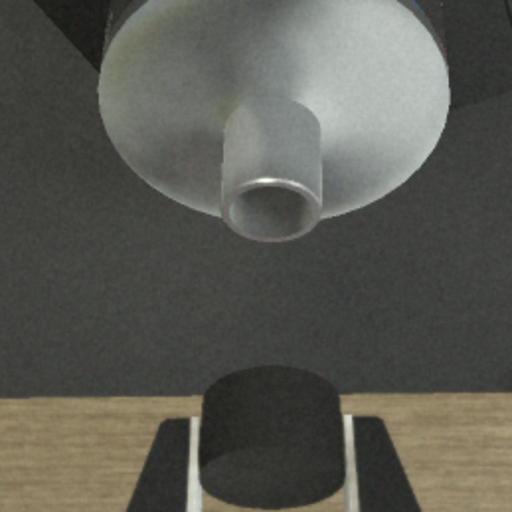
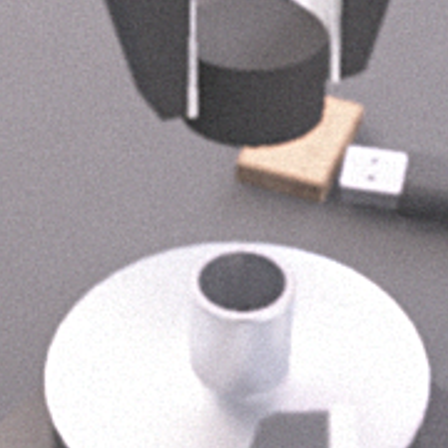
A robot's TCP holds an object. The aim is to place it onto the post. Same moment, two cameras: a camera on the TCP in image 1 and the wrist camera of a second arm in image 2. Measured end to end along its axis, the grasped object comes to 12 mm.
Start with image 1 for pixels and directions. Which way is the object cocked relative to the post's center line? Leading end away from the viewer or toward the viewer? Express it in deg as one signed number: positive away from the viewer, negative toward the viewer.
+7.4

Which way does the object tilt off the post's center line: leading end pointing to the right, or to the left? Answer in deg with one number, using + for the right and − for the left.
-1.5

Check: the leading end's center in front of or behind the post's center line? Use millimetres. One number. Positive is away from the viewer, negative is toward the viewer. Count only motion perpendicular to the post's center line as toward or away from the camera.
+1

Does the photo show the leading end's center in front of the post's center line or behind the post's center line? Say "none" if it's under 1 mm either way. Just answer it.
none

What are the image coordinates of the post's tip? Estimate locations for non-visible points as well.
(271, 213)

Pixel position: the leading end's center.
(271, 403)

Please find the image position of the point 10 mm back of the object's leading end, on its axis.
(272, 466)

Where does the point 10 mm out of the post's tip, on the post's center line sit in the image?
(270, 266)

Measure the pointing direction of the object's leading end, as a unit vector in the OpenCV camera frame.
[-0.01, -0.84, 0.54]

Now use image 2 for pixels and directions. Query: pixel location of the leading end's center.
(252, 110)

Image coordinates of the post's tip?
(242, 281)

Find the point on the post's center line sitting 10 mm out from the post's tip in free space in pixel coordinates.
(243, 231)

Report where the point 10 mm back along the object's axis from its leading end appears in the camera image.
(252, 46)

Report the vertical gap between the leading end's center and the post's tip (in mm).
33 mm

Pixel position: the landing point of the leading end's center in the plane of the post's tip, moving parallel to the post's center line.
(247, 283)

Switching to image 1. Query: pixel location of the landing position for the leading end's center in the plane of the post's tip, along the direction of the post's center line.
(274, 216)
